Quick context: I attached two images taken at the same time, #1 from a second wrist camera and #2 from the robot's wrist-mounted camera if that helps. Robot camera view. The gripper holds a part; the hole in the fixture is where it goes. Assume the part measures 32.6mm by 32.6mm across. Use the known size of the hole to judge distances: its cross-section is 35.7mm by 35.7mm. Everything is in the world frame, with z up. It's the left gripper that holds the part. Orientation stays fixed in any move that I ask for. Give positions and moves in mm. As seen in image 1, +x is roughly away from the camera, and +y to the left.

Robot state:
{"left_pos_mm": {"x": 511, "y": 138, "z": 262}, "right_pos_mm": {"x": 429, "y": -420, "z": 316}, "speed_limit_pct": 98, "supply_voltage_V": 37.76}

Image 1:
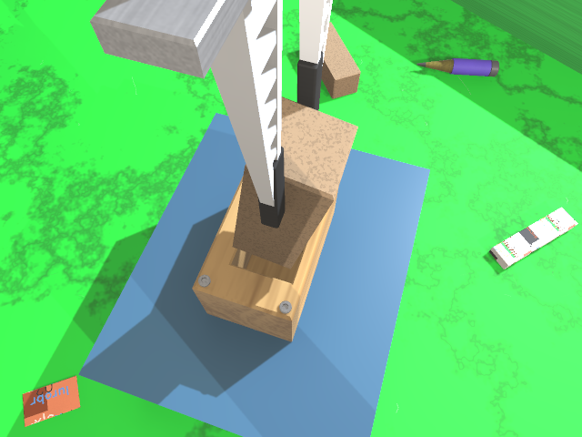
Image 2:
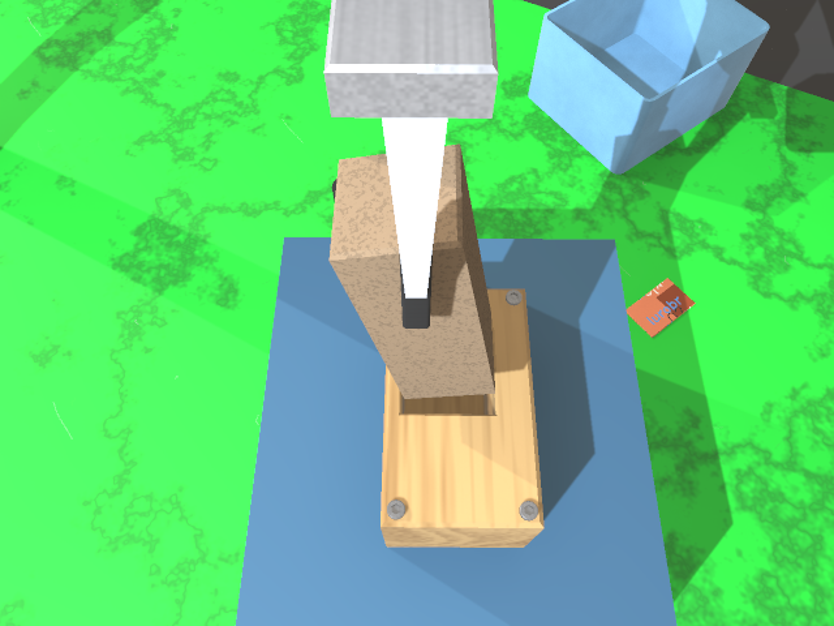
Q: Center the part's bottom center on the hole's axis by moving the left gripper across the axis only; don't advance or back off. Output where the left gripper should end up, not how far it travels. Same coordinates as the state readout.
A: {"x": 510, "y": 139, "z": 262}
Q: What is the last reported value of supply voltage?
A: 37.76 V
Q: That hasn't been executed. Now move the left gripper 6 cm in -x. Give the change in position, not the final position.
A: {"x": -60, "y": 0, "z": 0}
